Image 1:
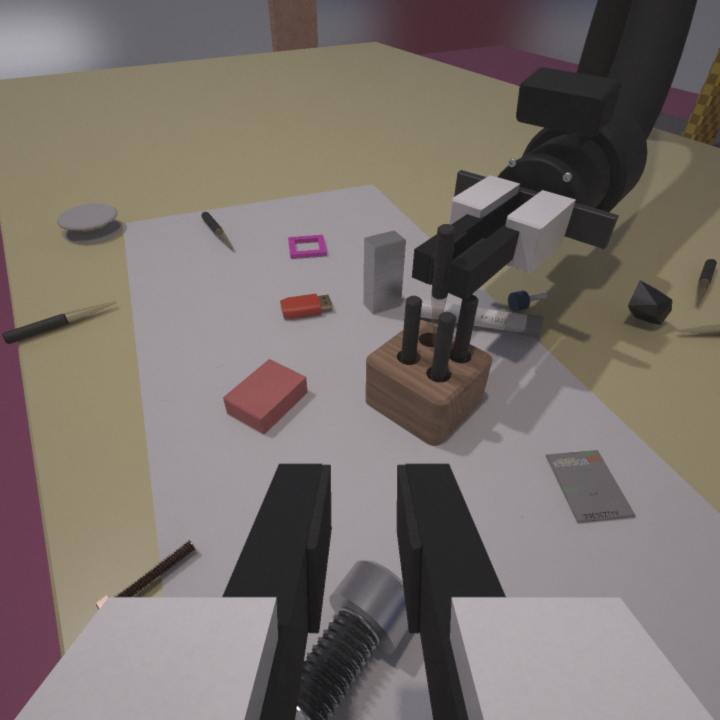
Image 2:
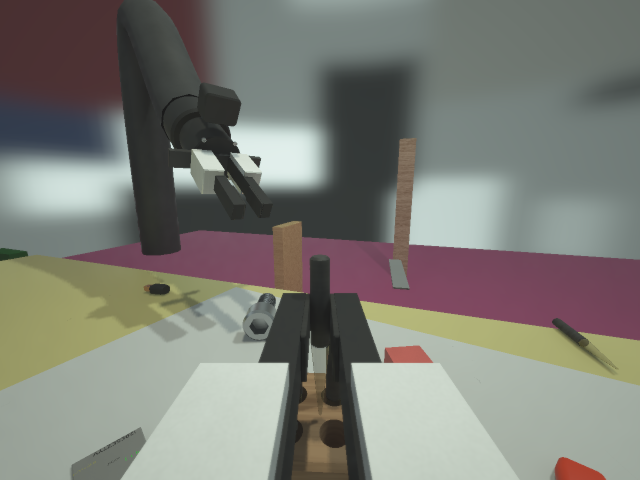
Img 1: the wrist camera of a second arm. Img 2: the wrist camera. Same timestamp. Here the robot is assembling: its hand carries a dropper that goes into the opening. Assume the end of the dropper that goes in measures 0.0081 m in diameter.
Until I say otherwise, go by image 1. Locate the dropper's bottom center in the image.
[434, 344]
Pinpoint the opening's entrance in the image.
[430, 339]
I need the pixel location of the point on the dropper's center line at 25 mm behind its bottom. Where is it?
[437, 309]
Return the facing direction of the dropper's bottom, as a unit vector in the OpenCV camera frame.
[0.02, 0.71, 0.71]
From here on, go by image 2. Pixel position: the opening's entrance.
[334, 432]
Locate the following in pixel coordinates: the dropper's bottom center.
[320, 413]
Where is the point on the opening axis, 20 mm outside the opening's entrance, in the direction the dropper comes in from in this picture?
[335, 393]
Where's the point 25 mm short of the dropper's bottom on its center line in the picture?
[320, 363]
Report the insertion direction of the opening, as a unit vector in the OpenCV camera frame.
[0.00, 0.98, 0.20]
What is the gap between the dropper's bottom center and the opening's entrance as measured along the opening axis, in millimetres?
4
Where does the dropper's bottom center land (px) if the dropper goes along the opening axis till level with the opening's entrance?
[320, 420]
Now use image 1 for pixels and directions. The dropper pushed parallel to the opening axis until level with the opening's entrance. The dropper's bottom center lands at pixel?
[433, 349]
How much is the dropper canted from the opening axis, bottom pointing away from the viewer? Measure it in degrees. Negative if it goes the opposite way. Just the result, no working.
3
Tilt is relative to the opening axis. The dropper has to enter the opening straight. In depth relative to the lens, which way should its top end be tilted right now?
Away from the lens
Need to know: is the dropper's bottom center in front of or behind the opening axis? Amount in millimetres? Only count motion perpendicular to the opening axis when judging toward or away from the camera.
8 mm in front
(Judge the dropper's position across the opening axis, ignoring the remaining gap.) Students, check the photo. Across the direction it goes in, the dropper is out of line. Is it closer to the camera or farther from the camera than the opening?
Closer
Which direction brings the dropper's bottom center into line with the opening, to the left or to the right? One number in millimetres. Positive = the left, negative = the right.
3
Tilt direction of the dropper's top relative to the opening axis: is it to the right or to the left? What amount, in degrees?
1° left
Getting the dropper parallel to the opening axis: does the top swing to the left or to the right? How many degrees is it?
1° right
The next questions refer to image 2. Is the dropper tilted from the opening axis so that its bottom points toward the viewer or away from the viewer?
toward
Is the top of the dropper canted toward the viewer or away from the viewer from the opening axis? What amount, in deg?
3° away
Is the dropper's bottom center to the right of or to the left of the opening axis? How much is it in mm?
6 mm left
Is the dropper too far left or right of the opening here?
left
